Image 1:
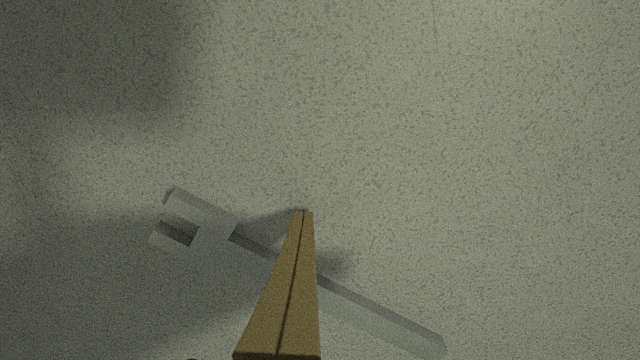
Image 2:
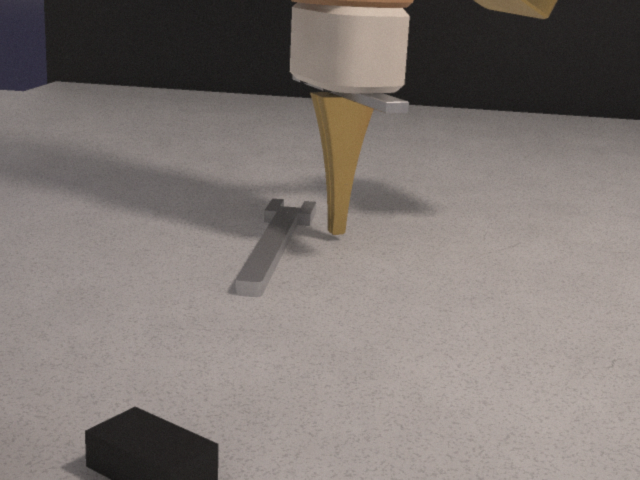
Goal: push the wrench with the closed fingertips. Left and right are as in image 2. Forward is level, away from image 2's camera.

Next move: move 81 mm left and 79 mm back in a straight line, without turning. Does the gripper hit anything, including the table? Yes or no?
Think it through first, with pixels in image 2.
Path of the gripper's tip: (336, 233) to (185, 269)
Height above the table: 4 mm to 4 mm
After 34 mm, a finger hits the wrench at (286, 235).
Answer: Yes
